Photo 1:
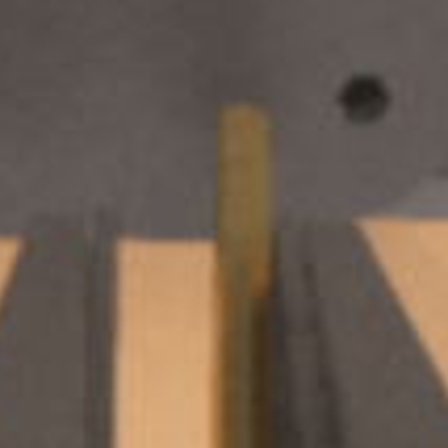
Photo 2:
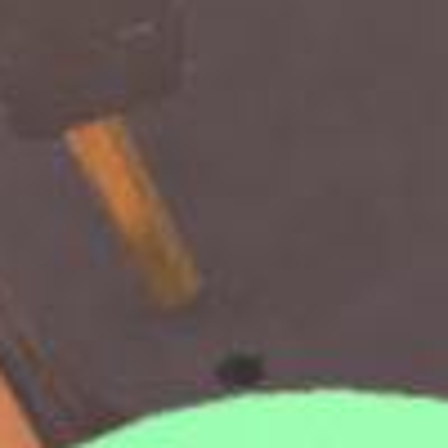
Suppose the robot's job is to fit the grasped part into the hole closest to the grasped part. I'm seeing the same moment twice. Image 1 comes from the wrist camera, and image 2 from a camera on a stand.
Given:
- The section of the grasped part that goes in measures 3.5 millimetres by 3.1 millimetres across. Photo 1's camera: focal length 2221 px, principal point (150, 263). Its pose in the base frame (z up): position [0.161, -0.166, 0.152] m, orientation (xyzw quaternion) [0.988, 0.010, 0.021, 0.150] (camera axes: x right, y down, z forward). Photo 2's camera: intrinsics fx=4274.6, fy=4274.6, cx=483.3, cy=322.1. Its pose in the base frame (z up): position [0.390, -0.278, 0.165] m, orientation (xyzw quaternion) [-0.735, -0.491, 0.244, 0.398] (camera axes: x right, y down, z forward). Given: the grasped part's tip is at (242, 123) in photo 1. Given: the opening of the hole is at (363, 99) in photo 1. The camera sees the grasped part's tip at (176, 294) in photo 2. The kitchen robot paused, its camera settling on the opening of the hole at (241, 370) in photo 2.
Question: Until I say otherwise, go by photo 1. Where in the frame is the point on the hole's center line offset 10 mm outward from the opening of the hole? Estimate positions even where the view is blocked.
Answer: (383, 148)
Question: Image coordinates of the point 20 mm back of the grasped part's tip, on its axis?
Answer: (241, 315)
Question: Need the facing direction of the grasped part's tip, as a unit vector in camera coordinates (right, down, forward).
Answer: [0.04, -0.62, 0.79]
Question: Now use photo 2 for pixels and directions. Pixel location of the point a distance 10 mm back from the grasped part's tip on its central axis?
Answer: (119, 178)
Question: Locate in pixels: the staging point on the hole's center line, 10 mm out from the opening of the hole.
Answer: (230, 242)
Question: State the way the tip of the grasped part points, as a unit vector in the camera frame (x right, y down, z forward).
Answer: [0.32, 0.73, 0.60]
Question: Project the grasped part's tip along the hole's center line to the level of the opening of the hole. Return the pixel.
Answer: (177, 309)
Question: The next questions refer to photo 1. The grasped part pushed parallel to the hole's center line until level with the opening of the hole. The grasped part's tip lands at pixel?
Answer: (240, 117)
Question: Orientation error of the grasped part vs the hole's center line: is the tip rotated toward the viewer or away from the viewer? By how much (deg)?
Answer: Toward, 14.2°
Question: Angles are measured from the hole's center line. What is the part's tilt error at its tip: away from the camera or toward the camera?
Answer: The tip is off by 14.2° toward the camera.
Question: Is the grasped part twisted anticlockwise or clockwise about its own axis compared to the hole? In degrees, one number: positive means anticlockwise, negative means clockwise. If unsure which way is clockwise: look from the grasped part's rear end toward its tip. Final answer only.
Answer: 13.2
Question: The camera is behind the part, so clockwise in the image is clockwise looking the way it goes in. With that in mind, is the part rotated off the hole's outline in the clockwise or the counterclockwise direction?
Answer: It's rotated off in the counterclockwise direction.
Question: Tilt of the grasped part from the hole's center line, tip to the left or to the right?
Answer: Right
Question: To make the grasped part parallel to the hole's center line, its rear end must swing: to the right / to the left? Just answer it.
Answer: Right
